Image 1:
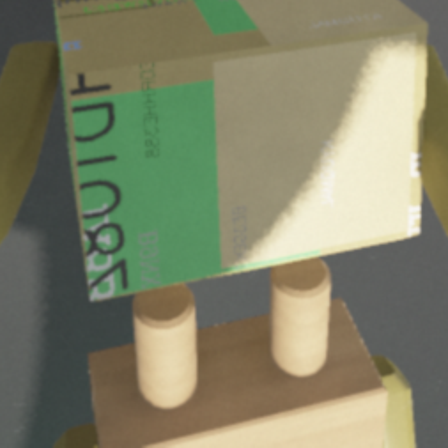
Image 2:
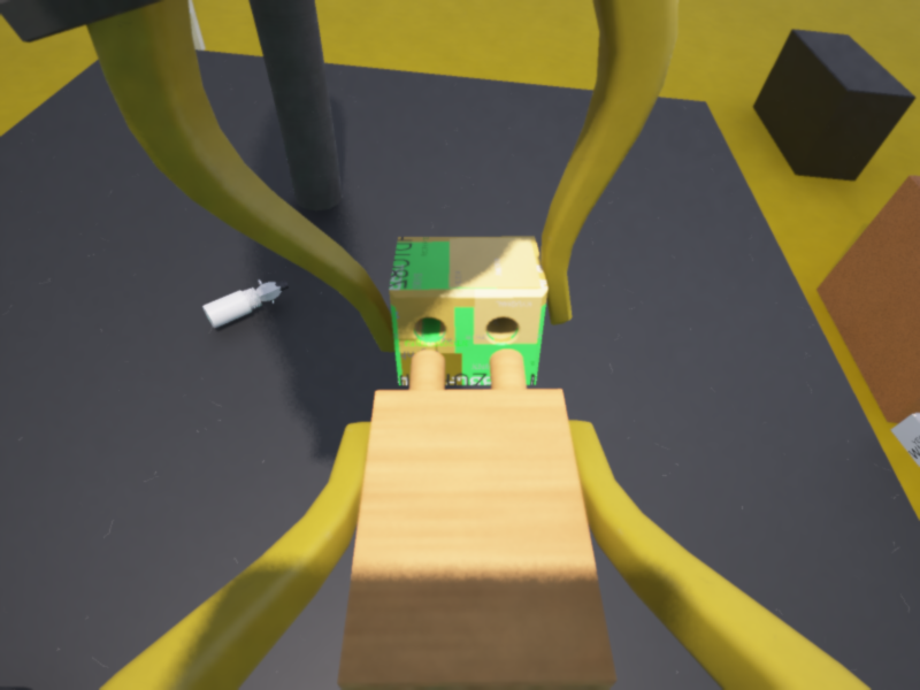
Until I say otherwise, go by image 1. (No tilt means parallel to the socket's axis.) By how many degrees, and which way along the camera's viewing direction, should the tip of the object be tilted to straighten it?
6° away from the camera
